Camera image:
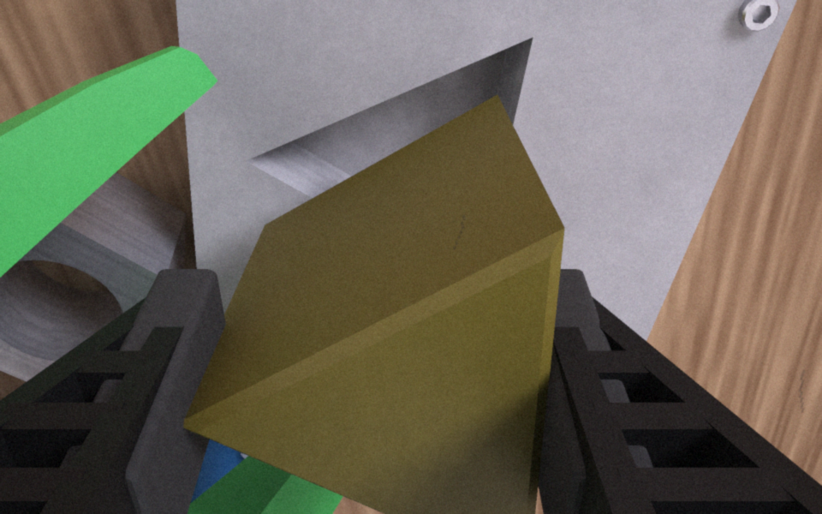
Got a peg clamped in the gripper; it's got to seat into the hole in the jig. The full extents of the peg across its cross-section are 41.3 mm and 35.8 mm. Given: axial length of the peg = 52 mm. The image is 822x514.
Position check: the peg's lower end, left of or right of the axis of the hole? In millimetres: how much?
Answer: left, 1.6 mm

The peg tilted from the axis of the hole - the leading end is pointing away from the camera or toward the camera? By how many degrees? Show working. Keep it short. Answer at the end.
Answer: Leading end at (415, 221)
50 mm back along its center line: (421, 421)
If it were straight, that would be at (450, 494)
The difference has a component of 66.1 px toward the camera
At about 6.05 px/mm, that's 66.1 / 6.05 = 10.9 mm
Its rear end leans asin(10.9 / 50) = 13° that way, so its leading end points away from the camera
Final answer: away, 13 degrees

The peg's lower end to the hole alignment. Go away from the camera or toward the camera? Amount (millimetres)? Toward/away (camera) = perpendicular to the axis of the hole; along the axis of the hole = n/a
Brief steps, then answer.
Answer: Leading end at (415, 221), hole at (418, 172)
Gap along the axis ≈ 8.7 mm
Pushed straight in, it lands at (411, 192)
Its miss has a component of 18.5 px away from the camera
Scale that way ≈ 5.06 px/mm
Offset = 18.5 / 5.06 = 3.7 mm
Final answer: toward, 3.7 mm

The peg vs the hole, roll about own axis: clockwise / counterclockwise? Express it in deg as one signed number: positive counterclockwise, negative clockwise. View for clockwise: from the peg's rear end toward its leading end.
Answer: 6

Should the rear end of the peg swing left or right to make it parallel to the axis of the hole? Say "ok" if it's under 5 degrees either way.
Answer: ok

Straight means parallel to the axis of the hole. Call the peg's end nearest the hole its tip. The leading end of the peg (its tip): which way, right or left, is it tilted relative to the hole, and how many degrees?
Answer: Right, 2°
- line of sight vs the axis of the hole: 32 degrees
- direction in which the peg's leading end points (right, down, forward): [0.00, -0.43, 0.90]
